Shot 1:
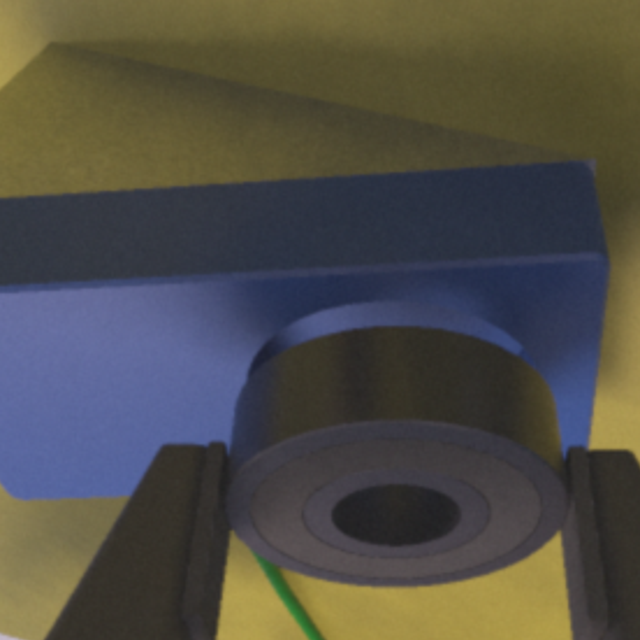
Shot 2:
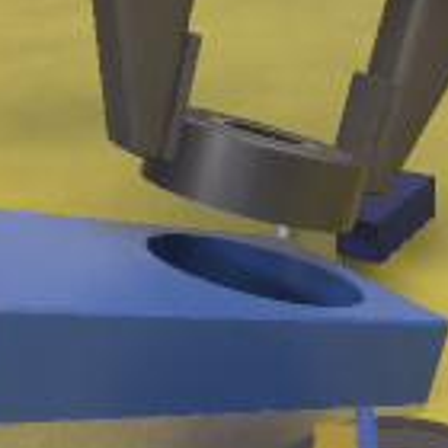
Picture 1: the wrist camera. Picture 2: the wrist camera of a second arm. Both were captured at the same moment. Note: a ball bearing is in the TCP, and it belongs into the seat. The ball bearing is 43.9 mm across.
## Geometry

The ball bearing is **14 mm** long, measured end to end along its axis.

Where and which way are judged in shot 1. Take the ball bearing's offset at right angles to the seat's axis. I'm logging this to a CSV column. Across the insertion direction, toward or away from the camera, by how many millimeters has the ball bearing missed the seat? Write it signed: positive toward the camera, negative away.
9.6
